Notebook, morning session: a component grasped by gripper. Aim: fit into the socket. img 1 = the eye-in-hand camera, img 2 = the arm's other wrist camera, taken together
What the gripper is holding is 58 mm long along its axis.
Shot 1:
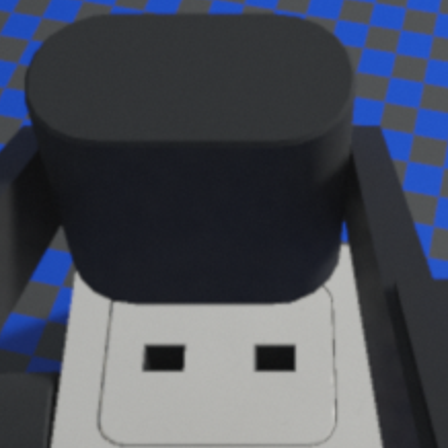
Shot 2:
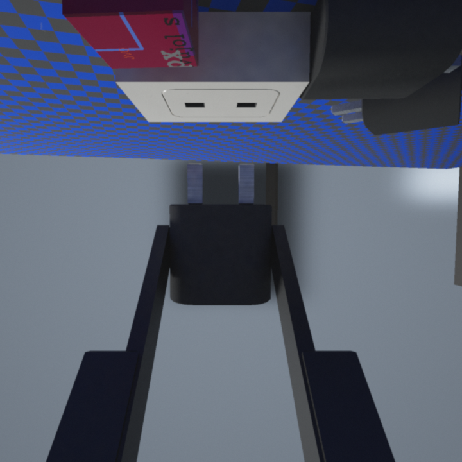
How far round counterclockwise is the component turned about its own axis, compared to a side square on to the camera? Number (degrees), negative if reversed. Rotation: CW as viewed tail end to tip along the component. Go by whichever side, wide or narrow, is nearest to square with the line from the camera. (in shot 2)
0.0
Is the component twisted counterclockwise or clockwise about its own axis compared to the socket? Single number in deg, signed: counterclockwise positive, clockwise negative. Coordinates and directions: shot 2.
0.0
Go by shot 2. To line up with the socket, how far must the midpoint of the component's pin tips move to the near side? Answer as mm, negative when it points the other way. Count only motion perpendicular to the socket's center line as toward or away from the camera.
-0.2
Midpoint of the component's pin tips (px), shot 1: (212, 296)
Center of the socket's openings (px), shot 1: (219, 358)
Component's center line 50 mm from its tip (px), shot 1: (194, 114)
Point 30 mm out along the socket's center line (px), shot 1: (211, 280)
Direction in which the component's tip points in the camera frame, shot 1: [0.00, 0.60, 0.80]
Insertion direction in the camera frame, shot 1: [0.00, 0.60, 0.80]
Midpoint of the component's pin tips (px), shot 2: (220, 163)
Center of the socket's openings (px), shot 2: (220, 105)
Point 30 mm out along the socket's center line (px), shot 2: (220, 176)
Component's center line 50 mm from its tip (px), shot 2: (220, 278)
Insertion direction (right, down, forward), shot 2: [0.00, -1.00, -0.06]
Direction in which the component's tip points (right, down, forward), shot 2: [0.00, -1.00, -0.07]
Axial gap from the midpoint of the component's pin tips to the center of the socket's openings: 24.8 mm
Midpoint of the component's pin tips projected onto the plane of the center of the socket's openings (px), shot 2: (220, 105)
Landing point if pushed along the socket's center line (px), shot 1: (219, 359)
